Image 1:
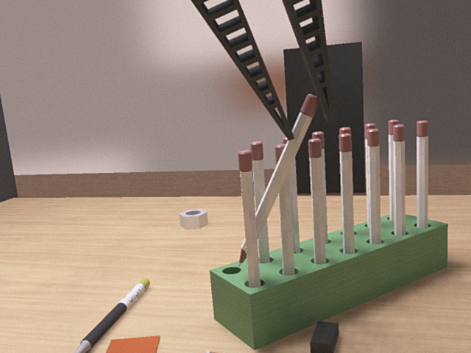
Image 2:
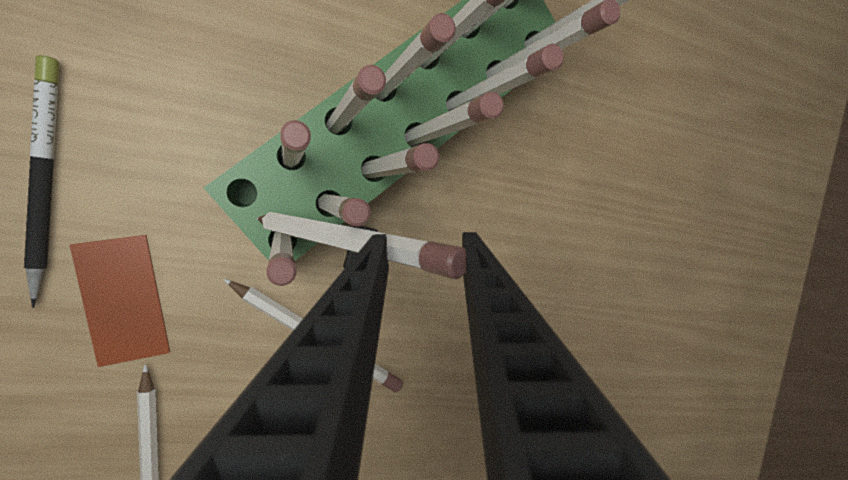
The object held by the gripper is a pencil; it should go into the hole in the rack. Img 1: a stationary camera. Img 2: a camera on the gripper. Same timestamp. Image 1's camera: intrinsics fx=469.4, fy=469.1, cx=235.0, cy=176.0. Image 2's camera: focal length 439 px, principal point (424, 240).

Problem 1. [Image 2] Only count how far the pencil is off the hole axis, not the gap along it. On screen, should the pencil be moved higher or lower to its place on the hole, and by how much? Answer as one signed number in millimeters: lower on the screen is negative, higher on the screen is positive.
+12.3 mm
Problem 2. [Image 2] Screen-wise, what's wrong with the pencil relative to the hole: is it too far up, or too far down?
It's too far down on the screen.
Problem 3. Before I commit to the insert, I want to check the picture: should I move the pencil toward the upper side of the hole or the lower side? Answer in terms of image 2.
Move it toward the upper side in the picture.
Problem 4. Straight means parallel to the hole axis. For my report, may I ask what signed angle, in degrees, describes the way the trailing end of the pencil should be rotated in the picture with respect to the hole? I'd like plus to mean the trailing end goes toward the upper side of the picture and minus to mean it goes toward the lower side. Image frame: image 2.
+3°
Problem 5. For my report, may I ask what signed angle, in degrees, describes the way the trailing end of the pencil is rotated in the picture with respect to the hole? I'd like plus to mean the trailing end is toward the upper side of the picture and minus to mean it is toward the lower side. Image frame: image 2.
-3°
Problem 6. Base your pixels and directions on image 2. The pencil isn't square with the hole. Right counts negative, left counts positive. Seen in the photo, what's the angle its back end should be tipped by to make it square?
27°
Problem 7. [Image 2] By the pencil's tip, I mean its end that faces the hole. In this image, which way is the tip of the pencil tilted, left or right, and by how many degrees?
Left, 27 degrees
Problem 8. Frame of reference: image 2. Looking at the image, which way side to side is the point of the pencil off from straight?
Left
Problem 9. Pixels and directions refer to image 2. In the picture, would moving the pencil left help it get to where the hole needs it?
Yes
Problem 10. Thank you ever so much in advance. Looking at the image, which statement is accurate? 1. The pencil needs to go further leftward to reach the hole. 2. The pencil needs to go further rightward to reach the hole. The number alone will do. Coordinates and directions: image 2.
1
